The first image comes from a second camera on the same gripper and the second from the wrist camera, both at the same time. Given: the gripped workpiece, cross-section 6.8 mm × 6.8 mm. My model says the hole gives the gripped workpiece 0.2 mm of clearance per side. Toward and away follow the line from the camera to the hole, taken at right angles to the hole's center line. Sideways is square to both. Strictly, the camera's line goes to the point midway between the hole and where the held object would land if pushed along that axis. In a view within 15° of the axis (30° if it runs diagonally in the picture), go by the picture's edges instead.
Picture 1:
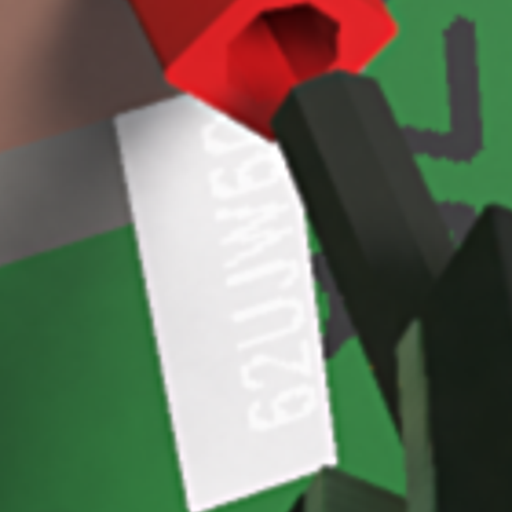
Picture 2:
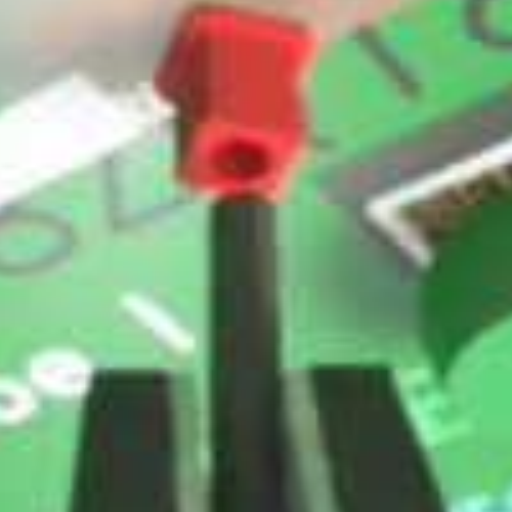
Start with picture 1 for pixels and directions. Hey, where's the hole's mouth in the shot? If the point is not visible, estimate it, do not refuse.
(283, 52)
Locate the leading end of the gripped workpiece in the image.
(328, 116)
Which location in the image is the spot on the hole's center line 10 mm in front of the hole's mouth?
(341, 157)
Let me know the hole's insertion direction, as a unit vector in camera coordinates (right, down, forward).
[-0.35, -0.60, 0.71]
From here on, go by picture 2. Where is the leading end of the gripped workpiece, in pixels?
(241, 212)
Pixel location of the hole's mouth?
(237, 162)
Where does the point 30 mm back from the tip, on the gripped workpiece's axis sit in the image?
(246, 460)
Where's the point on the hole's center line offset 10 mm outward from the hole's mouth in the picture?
(242, 237)
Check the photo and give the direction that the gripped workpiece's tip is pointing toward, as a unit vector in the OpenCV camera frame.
[0.03, -0.73, 0.68]
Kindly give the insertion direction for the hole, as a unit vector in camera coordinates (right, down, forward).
[-0.01, -0.77, 0.64]
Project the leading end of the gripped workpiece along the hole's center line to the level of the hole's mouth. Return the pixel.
(239, 166)
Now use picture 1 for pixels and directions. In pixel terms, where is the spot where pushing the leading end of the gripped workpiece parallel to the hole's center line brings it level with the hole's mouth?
(292, 52)
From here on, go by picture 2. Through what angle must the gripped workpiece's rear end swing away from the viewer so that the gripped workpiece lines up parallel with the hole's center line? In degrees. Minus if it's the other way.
4
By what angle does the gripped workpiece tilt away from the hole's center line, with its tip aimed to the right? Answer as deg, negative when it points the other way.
2
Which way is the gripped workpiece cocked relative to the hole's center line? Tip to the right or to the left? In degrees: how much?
Right, 2°
